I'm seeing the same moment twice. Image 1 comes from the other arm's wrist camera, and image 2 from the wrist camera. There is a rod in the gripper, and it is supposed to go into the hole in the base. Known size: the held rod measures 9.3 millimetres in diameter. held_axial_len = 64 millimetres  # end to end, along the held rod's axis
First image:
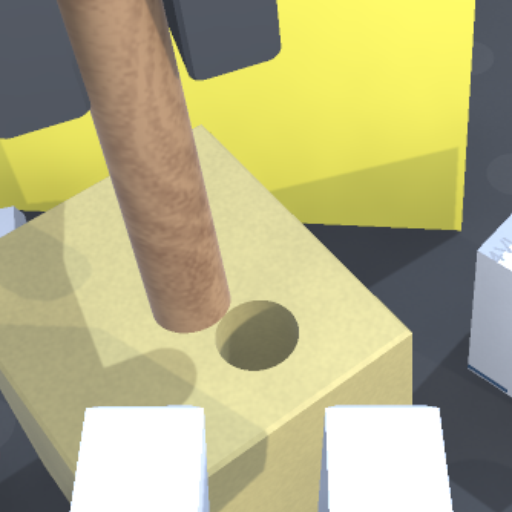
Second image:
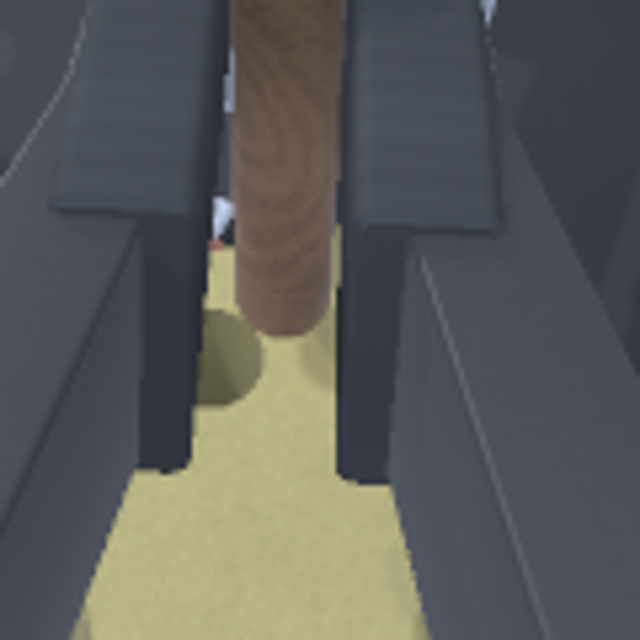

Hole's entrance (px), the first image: [257, 334]
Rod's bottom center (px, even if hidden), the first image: [192, 307]
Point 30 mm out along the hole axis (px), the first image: [225, 177]
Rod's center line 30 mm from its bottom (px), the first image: [136, 100]
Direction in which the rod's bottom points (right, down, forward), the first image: [0.08, 0.71, 0.69]
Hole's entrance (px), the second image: [210, 358]
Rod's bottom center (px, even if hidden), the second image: [283, 293]
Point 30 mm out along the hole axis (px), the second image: [213, 149]
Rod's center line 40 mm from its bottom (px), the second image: [287, 46]
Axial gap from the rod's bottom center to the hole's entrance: 10.1 mm
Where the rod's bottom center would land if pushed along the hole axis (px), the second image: [280, 360]
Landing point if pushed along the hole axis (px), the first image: [205, 353]

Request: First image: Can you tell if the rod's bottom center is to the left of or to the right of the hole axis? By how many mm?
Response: Left, 6.9 mm

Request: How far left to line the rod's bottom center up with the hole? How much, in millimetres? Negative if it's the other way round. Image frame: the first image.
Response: -6.9

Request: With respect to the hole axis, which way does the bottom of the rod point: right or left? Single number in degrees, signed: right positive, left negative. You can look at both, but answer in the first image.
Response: 0

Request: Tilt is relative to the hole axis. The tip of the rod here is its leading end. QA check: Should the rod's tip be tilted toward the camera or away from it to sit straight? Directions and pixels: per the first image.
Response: The tip should be tilted 9° away from the camera.

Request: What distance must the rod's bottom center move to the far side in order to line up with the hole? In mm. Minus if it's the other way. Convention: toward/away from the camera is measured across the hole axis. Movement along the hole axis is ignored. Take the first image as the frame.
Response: 0.9

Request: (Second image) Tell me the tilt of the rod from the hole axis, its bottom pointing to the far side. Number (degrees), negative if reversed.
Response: 9

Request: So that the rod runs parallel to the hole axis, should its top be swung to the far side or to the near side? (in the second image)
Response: Far side
